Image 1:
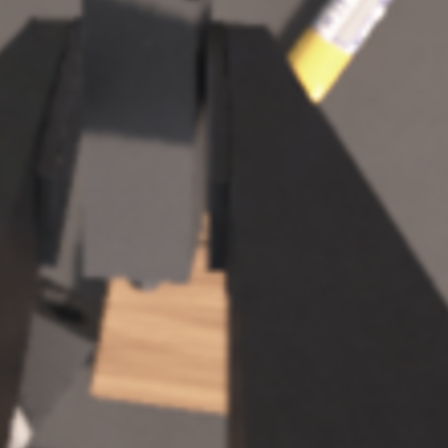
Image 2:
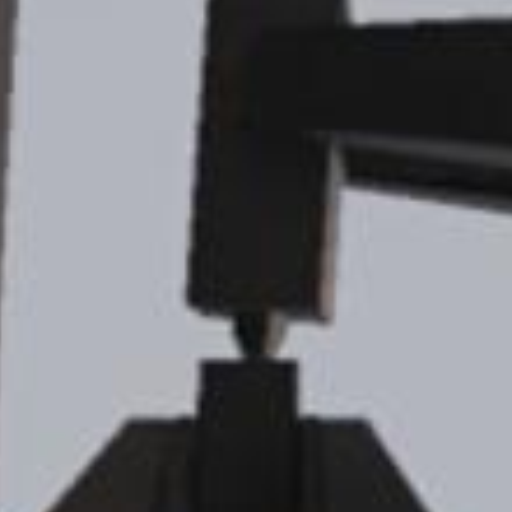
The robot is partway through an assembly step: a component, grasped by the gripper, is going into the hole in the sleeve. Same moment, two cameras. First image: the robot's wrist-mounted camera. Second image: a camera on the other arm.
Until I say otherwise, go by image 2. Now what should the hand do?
Tilt the component's back end 3° left and 30° to the far side, pivoting on its tip. Turn it 7° counterclockwise, as seen from its back end. Move the component 0.8 mm left and 6.7 mm to the near side. Then push it straight in.
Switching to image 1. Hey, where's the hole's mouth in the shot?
(65, 307)
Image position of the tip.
(145, 285)
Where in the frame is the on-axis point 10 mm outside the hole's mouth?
(105, 246)
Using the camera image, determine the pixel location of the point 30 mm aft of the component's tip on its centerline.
(149, 60)
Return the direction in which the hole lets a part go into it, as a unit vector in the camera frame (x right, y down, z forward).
[-0.51, 0.84, 0.19]
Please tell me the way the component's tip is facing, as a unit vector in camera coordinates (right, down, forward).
[-0.02, 0.96, 0.28]
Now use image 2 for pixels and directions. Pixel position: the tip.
(257, 358)
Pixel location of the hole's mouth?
(250, 385)
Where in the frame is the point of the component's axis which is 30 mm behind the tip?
(275, 99)
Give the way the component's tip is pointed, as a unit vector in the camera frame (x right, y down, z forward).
[-0.06, 0.99, -0.14]
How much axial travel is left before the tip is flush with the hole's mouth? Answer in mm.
8.2 mm
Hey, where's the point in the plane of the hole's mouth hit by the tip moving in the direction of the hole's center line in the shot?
(256, 420)
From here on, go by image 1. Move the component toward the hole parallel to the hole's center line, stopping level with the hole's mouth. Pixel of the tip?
(111, 334)
